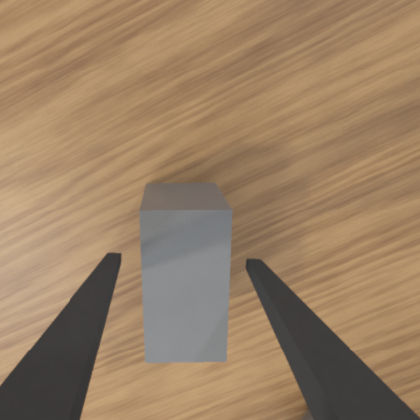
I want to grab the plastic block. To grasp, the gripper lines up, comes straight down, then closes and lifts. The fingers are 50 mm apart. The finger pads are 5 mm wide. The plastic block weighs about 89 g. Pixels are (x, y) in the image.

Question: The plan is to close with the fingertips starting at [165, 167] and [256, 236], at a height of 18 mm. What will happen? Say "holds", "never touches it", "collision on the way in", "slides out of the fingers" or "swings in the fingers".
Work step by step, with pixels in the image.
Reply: Way in: clear.
The fingers overlap it by 30 mm from their tips.
They meet a corner or a slope.
That's too steep for friction to hold.
Answer: slides out of the fingers
